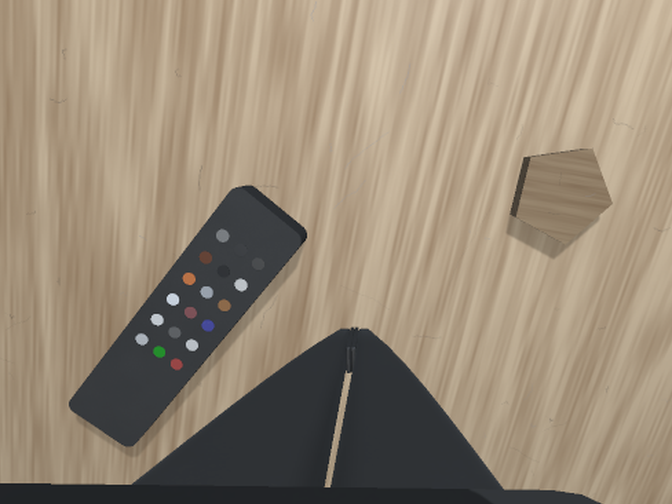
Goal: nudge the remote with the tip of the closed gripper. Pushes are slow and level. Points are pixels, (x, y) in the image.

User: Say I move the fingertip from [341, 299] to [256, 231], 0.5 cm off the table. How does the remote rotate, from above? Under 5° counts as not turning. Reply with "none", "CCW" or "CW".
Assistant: CCW
